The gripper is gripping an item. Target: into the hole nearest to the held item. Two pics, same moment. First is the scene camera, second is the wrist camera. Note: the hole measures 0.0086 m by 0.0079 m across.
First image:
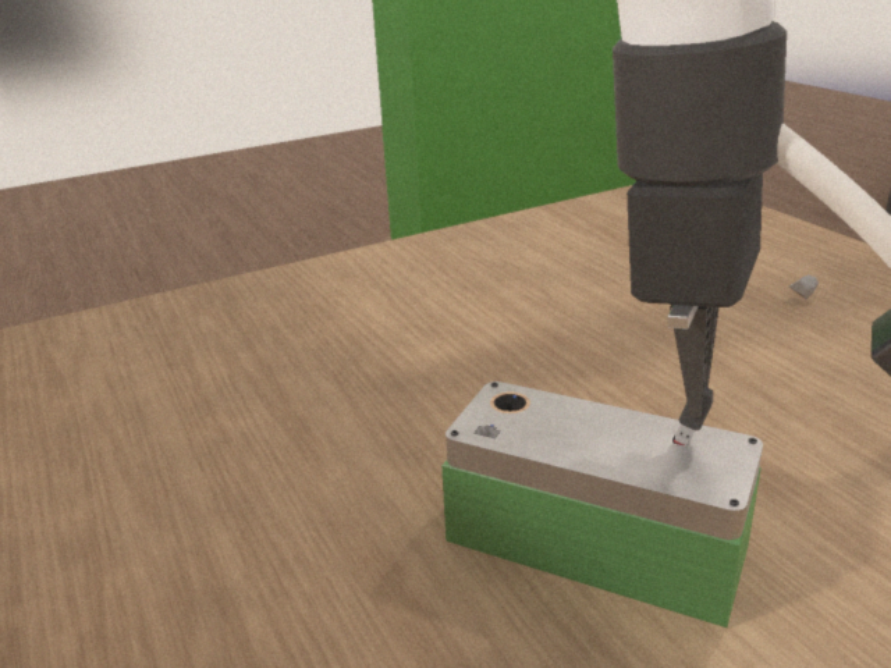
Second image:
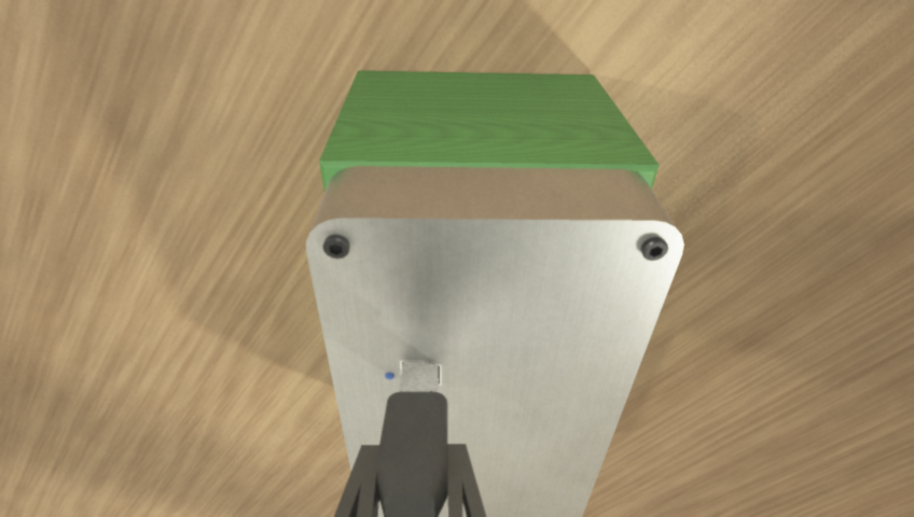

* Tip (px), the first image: [682, 439]
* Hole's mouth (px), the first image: [680, 440]
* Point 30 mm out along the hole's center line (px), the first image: [685, 392]
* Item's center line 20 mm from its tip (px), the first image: [695, 410]
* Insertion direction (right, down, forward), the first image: [0.04, 0.88, 0.47]
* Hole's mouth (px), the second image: [421, 375]
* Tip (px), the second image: [421, 376]
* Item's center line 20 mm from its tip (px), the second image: [415, 446]
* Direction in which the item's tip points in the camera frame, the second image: [-0.02, -0.39, 0.92]
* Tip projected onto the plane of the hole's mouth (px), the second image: [421, 372]
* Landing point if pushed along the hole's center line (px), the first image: [682, 441]
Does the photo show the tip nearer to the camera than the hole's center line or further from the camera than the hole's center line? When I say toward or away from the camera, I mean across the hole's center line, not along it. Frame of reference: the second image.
Nearer
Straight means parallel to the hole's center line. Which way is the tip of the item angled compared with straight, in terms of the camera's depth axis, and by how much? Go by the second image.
Away from the camera, 15°
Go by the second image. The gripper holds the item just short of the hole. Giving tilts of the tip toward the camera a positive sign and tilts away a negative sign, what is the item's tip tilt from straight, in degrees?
-15°
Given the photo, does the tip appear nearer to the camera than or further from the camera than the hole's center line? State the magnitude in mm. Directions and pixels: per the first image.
0.2 mm nearer
